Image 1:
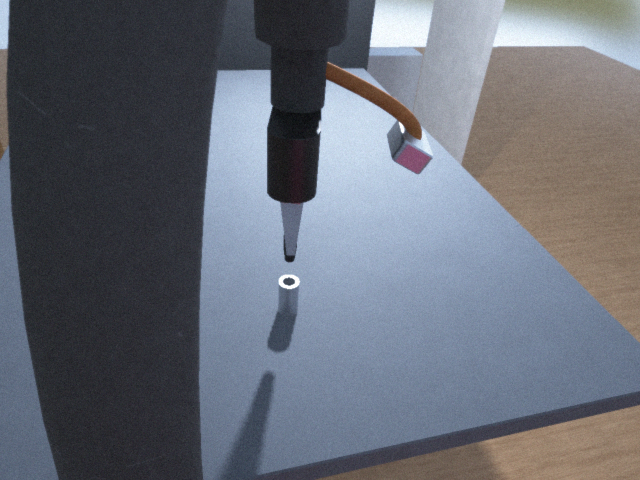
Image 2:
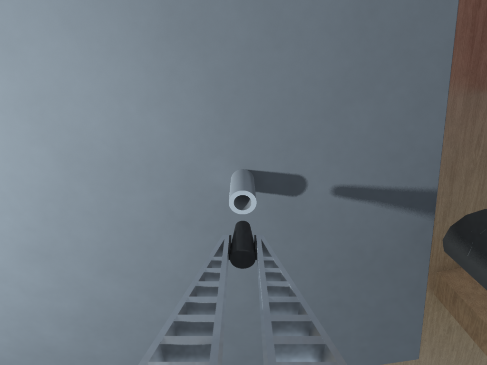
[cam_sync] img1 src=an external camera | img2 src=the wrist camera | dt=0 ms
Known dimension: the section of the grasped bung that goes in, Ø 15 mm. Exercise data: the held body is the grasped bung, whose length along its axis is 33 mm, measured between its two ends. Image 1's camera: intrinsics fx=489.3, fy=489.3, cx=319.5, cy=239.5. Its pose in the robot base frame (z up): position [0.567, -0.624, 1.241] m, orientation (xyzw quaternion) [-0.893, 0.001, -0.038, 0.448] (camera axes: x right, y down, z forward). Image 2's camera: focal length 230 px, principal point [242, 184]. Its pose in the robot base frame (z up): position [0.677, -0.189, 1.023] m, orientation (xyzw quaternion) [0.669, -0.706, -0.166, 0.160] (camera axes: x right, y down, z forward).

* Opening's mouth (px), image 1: [289, 281]
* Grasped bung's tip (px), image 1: [289, 259]
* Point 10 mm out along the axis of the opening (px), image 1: [289, 275]
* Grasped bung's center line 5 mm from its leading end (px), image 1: [289, 255]
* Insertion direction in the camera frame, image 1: [-0.07, 0.80, 0.60]
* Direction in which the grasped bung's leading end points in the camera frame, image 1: [-0.07, 0.80, 0.59]
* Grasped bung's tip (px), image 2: [242, 226]
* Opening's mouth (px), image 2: [242, 202]
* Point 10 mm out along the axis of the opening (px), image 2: [242, 209]
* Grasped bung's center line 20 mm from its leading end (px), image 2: [242, 245]
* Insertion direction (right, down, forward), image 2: [0.00, -0.45, 0.89]
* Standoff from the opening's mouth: 34.0 mm
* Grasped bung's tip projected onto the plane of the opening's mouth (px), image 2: [242, 203]
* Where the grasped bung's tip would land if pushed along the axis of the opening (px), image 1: [288, 281]
